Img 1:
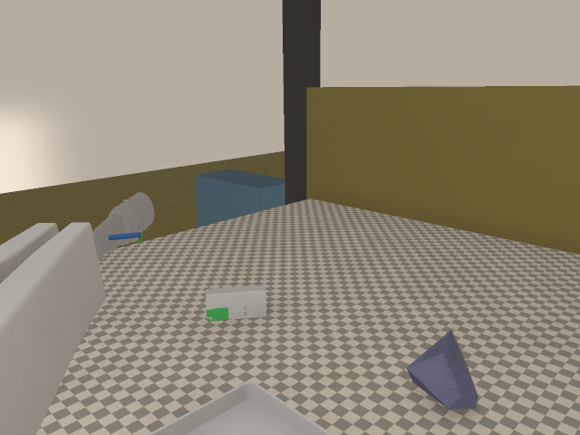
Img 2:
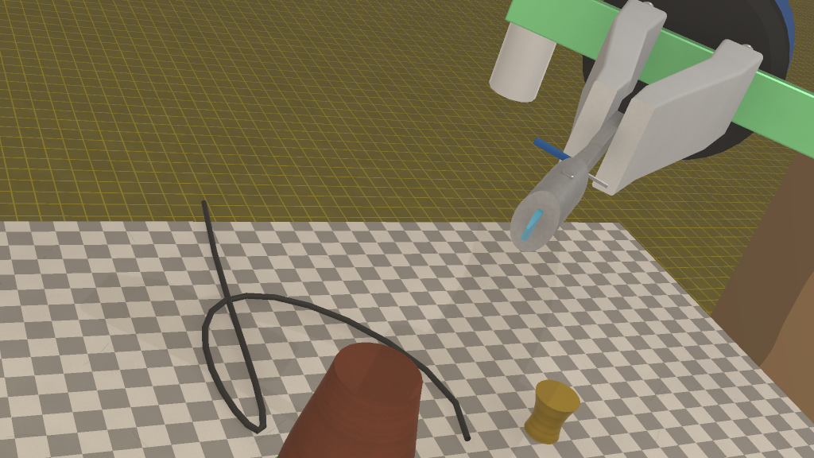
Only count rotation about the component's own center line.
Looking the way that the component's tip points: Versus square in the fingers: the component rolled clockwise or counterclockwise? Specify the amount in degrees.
5.1 degrees counterclockwise
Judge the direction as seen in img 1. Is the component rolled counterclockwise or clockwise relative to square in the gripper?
counterclockwise
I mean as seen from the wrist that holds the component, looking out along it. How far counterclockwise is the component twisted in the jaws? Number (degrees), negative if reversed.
5.1
